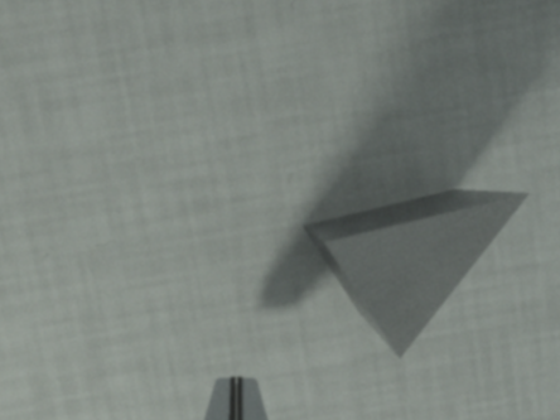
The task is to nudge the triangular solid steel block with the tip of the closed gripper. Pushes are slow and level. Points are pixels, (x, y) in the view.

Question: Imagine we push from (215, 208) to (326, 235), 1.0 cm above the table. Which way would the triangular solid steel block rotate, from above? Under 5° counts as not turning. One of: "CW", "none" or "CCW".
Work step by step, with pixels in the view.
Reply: In the view, it goes mostly right.
The center of mass is at (391, 252). Projected to the push's height, it's at (383, 248).
The push's line passes through the center of mass.
Pushing right, through the center of mass, slides it with almost no turn.
Answer: none
